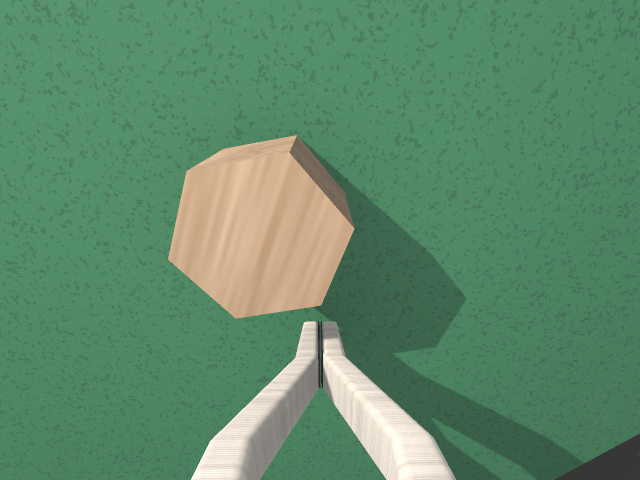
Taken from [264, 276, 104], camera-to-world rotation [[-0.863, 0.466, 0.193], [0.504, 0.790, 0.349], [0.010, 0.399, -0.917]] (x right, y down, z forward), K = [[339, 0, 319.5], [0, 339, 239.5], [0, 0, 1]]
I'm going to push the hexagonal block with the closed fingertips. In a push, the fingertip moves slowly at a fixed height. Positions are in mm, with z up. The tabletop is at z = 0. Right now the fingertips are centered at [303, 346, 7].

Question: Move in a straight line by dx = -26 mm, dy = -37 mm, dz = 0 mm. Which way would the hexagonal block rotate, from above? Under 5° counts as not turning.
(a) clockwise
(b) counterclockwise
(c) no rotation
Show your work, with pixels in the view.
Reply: The push goes from [320, 338] to [332, 218].
In the view, it goes mostly up.
The center of mass is at [268, 220]. Projected to the push's height, it's at [272, 210].
The push's line passes right of the center of mass.
Pushing up, right of the center of mass, turns it counterclockwise.
Answer: b

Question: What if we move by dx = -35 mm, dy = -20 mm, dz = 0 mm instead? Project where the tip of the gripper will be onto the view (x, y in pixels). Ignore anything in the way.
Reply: [384, 250]
